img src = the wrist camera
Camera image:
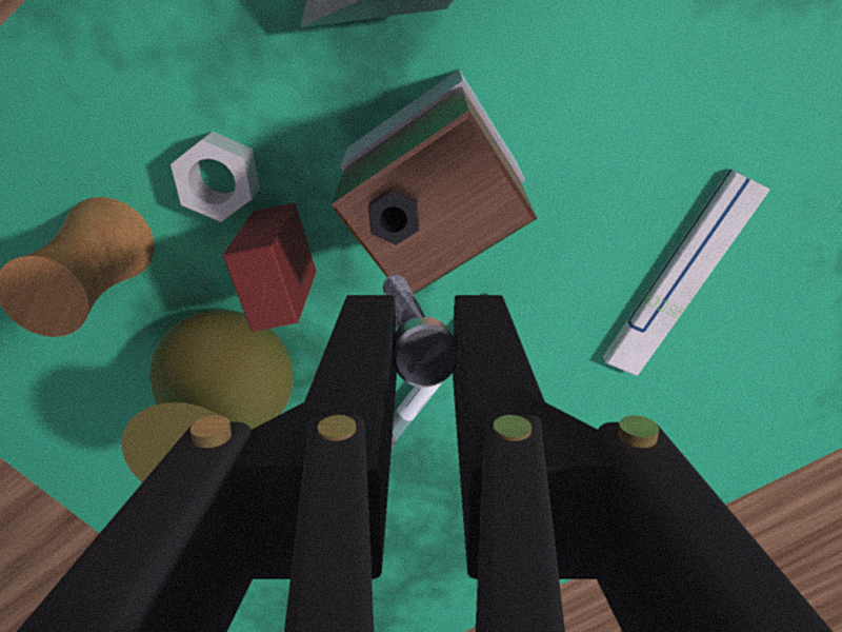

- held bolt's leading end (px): (395, 286)
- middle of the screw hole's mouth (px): (393, 219)
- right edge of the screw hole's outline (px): (407, 221)
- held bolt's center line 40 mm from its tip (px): (422, 348)
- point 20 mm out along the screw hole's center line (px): (390, 247)
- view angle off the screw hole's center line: 20 degrees
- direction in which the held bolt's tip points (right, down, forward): [-0.16, -0.30, 0.94]
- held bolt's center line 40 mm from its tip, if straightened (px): (386, 382)
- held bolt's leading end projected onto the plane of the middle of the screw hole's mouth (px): (399, 235)

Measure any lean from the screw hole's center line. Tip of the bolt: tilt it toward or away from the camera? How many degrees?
Toward, 11°

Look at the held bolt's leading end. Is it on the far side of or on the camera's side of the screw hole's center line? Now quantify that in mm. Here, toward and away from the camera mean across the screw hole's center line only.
far side, 4 mm

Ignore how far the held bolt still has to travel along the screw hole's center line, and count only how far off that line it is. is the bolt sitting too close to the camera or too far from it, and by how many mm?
too far from the camera, 4 mm
